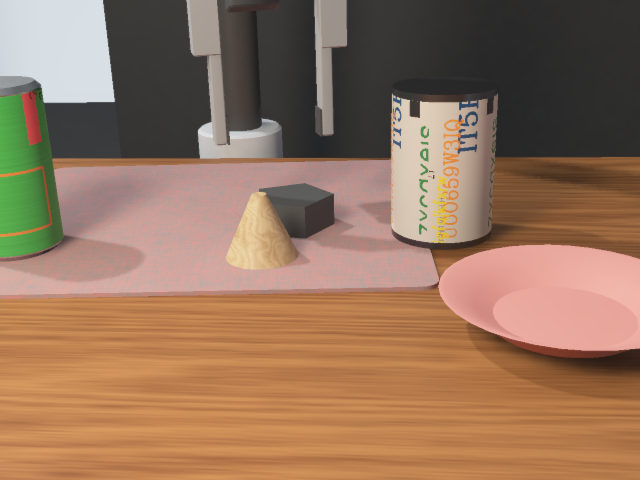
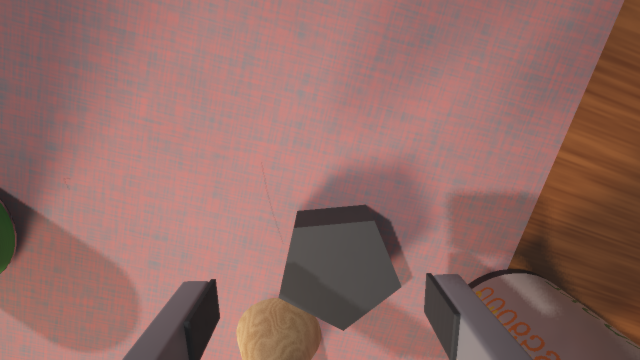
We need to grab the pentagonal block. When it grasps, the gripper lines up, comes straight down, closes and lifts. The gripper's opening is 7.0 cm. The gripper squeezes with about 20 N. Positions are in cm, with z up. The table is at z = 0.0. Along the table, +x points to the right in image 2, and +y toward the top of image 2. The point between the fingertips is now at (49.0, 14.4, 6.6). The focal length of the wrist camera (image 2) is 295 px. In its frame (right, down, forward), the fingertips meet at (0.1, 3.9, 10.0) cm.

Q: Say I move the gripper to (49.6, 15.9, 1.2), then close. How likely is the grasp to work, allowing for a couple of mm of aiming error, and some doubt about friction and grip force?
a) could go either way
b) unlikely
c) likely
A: a
